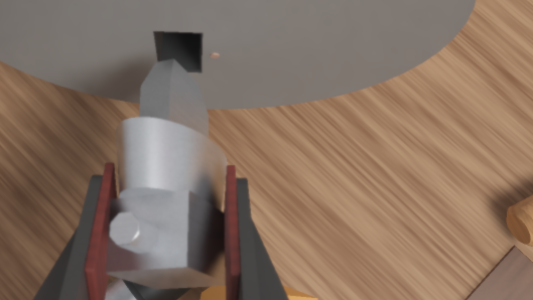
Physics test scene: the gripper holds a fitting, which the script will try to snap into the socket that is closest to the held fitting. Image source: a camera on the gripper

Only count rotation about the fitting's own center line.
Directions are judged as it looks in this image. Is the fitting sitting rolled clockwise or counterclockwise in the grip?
counterclockwise
